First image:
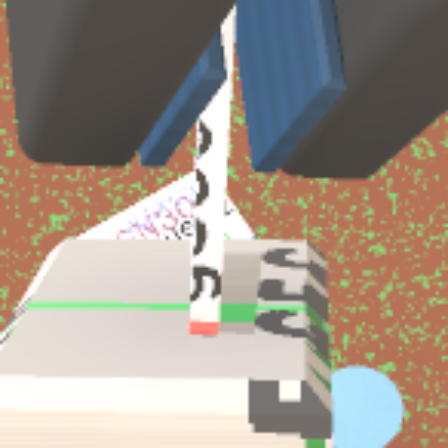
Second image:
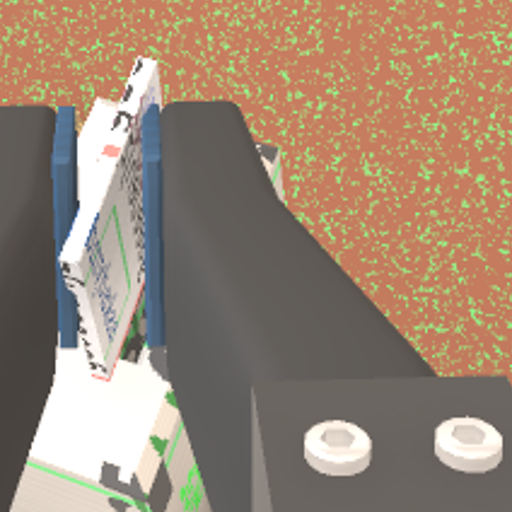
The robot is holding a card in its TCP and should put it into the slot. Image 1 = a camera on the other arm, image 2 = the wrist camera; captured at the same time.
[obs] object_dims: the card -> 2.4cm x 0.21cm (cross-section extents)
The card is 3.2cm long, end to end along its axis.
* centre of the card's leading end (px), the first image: (203, 293)
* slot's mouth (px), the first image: (233, 289)
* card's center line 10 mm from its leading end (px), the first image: (209, 167)
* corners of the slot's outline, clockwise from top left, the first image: (216, 252), (262, 253), (253, 333), (199, 333)
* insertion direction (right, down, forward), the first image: [0.00, 0.95, 0.31]
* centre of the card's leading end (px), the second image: (134, 284)
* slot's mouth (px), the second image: (165, 261)
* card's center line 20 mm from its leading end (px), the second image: (120, 208)
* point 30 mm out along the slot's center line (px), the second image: (133, 135)
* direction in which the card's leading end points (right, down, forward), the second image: [0.07, 0.61, 0.79]
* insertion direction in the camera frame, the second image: [0.12, 0.62, 0.77]
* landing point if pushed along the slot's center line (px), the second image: (135, 287)
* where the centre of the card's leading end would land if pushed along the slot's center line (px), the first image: (203, 302)

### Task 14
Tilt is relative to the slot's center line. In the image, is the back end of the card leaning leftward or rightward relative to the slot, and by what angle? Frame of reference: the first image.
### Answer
Rightward, 3°

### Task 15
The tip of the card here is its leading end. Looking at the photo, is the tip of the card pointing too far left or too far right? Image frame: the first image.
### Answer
It's pointing too far left.

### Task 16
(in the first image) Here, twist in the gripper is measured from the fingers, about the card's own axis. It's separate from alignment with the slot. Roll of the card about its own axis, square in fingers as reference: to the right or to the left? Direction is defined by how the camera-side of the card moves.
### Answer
left

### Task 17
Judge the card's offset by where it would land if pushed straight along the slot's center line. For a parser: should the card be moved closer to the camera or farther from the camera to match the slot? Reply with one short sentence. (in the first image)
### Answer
It should be moved farther from the camera.

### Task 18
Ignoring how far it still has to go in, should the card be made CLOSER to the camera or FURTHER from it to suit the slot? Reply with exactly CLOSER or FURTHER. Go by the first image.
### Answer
FURTHER

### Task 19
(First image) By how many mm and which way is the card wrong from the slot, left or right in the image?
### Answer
2.4 mm left

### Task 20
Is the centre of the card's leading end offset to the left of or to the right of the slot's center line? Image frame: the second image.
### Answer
left

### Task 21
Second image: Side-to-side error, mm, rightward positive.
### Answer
-4.3 mm
